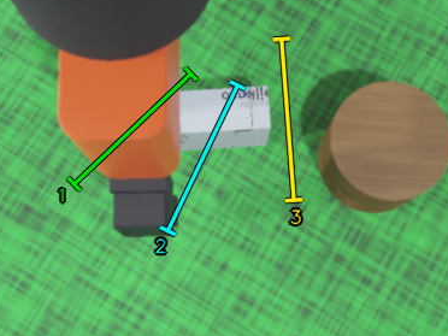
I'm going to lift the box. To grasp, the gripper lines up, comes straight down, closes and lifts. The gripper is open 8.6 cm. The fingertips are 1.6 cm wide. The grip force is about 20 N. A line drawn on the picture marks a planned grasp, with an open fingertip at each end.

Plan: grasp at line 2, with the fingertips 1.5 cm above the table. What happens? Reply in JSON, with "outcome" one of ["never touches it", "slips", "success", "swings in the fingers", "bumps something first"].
{"outcome": "success"}
